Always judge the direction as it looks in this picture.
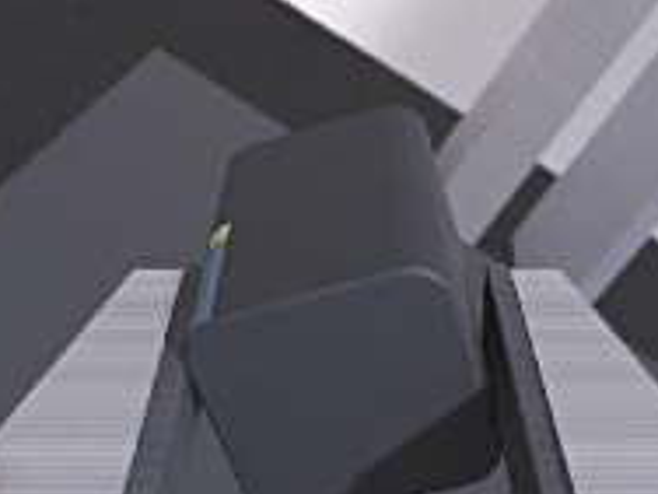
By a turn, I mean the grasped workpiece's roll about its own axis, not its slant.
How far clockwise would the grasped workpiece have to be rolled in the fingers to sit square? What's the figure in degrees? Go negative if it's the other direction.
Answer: +17
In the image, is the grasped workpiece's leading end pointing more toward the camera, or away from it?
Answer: Away
